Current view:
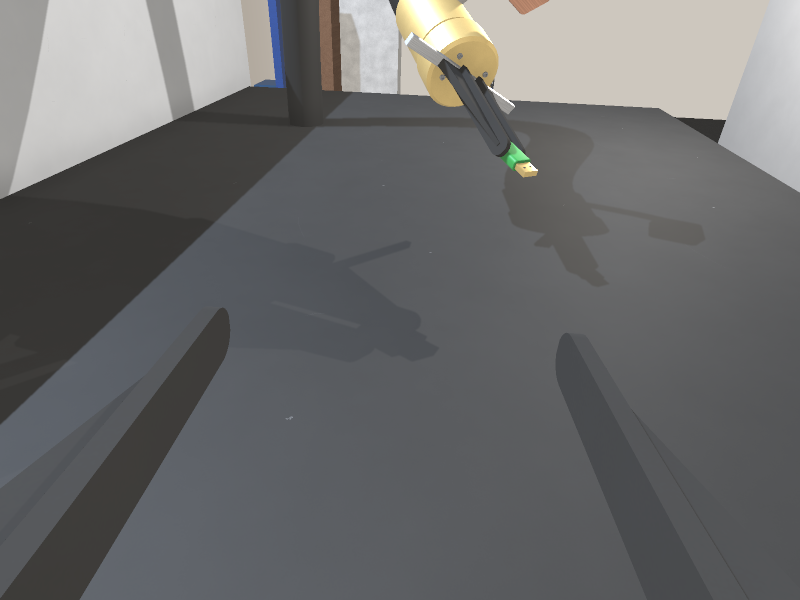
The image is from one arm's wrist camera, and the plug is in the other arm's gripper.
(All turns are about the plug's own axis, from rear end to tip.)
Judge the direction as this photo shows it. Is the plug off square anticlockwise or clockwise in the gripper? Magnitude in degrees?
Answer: Anticlockwise, 28°
